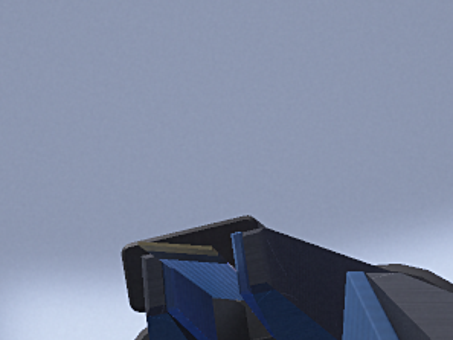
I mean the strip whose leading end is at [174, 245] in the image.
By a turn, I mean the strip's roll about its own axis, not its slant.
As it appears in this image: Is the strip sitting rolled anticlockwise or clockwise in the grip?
clockwise
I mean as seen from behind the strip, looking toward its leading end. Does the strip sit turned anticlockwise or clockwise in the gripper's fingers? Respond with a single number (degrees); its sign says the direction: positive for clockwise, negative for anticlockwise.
-17
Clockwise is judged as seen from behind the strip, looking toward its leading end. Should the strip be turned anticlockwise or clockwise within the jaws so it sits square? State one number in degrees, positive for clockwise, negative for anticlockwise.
17
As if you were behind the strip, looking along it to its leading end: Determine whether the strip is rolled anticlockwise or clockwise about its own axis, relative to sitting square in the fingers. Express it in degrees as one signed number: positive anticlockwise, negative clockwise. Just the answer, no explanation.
17
